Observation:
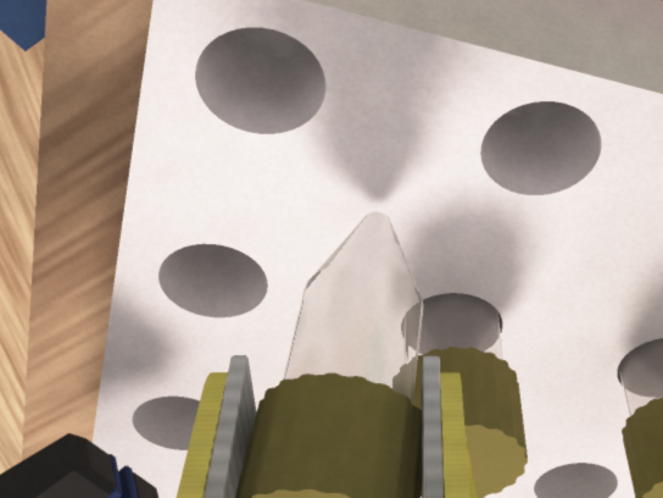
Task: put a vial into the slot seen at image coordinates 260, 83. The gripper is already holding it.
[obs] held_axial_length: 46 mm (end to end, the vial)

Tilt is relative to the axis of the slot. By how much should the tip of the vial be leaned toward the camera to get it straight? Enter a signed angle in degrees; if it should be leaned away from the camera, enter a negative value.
-5°
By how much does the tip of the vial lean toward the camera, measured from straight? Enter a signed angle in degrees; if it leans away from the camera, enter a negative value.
5°
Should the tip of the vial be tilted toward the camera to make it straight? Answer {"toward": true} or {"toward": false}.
{"toward": false}
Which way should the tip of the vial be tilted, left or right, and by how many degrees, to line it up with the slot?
Left, 5 degrees
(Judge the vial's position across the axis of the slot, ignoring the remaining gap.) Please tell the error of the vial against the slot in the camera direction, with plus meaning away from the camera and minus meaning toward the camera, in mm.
+19.8 mm
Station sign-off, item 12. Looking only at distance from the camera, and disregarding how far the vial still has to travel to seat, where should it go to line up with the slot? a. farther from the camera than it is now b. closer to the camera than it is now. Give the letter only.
b
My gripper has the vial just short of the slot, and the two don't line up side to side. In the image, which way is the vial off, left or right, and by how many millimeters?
Right, 18.7 mm
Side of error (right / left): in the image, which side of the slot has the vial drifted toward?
Right
